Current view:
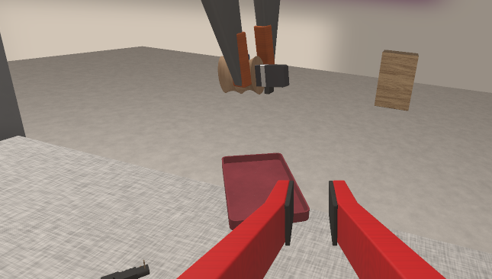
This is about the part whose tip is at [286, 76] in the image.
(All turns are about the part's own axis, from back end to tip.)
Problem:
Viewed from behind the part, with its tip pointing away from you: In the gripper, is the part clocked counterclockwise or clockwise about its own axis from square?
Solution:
Counterclockwise
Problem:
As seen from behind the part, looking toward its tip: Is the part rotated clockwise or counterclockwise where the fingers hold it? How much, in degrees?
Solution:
Counterclockwise, 9°
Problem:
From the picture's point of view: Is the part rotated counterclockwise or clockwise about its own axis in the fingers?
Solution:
Clockwise
